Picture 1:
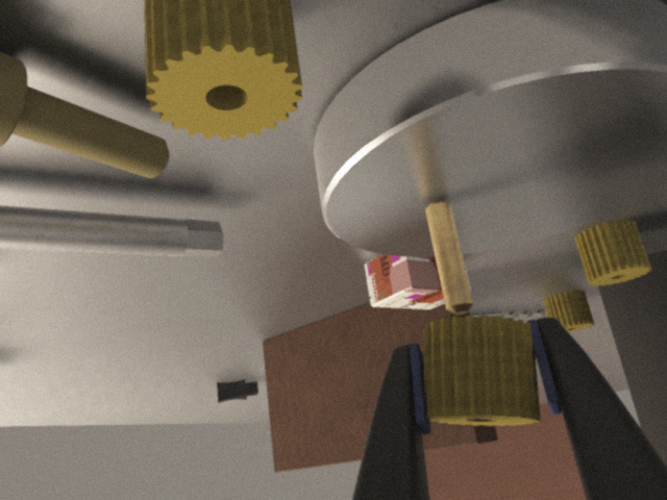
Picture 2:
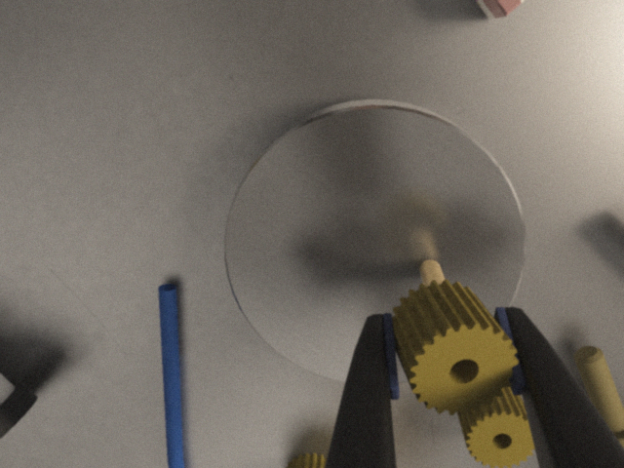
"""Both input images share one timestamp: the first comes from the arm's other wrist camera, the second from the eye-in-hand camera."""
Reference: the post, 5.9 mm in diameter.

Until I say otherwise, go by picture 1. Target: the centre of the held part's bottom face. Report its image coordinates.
(477, 329)

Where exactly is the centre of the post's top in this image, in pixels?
(461, 313)

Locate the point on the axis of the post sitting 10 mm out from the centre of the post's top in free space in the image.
(471, 358)

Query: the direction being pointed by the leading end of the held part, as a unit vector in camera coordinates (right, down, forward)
[0.05, -0.93, 0.37]

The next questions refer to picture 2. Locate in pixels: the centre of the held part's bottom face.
(435, 321)

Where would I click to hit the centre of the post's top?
(443, 310)

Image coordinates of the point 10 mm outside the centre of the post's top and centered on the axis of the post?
(451, 331)

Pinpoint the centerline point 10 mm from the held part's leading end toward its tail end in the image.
(449, 346)

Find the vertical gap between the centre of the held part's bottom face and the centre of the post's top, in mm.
4.2 mm

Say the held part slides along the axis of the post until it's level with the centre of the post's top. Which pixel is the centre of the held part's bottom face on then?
(432, 313)

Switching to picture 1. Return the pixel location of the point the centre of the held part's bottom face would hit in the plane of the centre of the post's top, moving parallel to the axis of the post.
(472, 310)

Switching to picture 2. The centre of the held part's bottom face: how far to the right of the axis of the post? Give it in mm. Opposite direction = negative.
-2.7

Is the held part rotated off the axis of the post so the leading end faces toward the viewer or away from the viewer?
Toward

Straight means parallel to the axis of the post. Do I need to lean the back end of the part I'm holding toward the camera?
Yes.

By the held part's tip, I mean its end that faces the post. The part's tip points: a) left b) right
a

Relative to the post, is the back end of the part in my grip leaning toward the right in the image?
Yes

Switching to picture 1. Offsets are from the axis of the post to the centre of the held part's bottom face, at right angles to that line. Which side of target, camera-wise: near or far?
Near.
